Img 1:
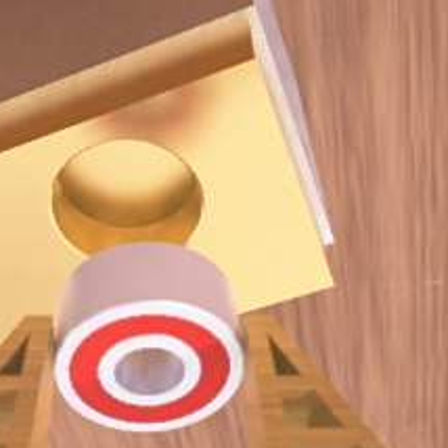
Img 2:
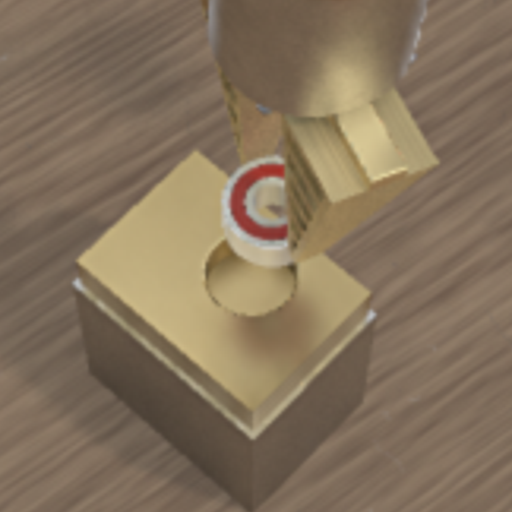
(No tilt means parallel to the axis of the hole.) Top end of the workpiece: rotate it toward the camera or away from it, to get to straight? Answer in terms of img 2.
Away
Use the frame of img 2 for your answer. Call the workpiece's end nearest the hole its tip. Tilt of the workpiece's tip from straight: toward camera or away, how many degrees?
Away, 3°
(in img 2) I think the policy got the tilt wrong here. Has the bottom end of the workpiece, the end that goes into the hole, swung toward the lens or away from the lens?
away
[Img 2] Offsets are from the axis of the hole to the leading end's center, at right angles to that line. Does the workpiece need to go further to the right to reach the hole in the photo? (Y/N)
N
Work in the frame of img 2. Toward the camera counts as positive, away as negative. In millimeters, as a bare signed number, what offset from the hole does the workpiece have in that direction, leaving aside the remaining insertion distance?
1.3
